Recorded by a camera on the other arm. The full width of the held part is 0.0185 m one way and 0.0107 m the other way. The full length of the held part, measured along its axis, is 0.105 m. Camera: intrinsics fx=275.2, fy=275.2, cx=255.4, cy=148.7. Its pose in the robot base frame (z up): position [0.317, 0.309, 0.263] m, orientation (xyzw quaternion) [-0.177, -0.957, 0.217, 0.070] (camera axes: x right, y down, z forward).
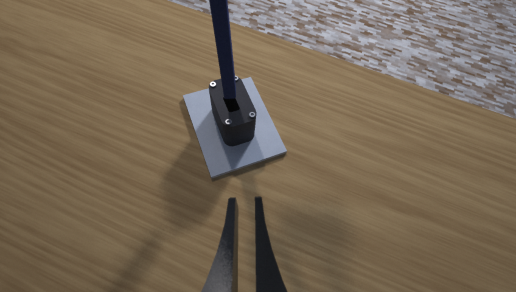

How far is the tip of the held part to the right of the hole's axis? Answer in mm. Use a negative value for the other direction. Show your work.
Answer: Tip at [230, 91], hole at [231, 103]
Gap along the axis ≈ 18.6 mm
Pushed straight in, it lands at [230, 103]
Its miss has a component of 0.8 px left
Scale that way ≈ 1.05 px/mm
Offset = 0.8 / 1.05 = 0.8 mm
So: -0.8
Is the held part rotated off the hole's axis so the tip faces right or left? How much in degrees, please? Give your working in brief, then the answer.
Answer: Tip at [230, 91]
50 mm back along its center line: [223, 41]
If it were straight, that would be at [228, 48]
The difference has a component of 4.1 px left
At about 1.36 px/mm, that's 4.1 / 1.36 = 3.0 mm
Its tail end leans asin(3.0 / 50) = 3° that way, so its tip points right
So: Right, 3°
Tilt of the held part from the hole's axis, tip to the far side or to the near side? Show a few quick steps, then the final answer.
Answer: If it were straight, the held part would be seen about 38° from end-on
It's seen about 47° from end-on
Its tail end leans 47 - 38 = 9° to the far side, so its tip points to the near side
So: Near side
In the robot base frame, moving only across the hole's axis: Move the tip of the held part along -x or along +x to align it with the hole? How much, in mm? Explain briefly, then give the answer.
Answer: Move right ≈ 0.8 mm, along [-0.95, 0.30, 0.00]
Move to the far side ≈ 0.3 mm, along [-0.30, -0.95, 0.00]
x: 0.8 × -0.95 + 0.3 × -0.3 = -0.8 mm
So: -x, 0.8 mm
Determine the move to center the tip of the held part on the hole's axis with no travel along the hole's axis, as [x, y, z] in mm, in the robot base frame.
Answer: [-0.8, 0.0, 0.0]
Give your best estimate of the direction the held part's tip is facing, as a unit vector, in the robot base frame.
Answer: [-0.01, 0.17, -0.99]
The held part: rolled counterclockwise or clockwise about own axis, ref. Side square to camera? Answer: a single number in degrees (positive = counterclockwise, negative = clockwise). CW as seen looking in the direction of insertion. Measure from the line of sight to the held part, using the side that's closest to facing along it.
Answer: -5
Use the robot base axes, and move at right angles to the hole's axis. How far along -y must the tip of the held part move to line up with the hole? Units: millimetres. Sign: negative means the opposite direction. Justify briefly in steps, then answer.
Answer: Move right ≈ 0.8 mm, along [-0.95, 0.30, 0.00]
Move to the far side ≈ 0.3 mm, along [-0.30, -0.95, 0.00]
y: 0.8 × 0.3 + 0.3 × -0.95 = 0.0 mm
So: 0.0
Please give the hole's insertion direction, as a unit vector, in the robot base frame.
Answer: [0.00, 0.00, -1.00]
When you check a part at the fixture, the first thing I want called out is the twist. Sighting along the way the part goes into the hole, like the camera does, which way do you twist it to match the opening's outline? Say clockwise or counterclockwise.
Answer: counterclockwise
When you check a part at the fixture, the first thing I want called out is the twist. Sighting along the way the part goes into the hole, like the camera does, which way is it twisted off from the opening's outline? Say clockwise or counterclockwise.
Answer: clockwise
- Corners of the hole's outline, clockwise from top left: [222, 97], [233, 93], [240, 109], [229, 112]
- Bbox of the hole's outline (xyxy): [222, 93, 240, 112]
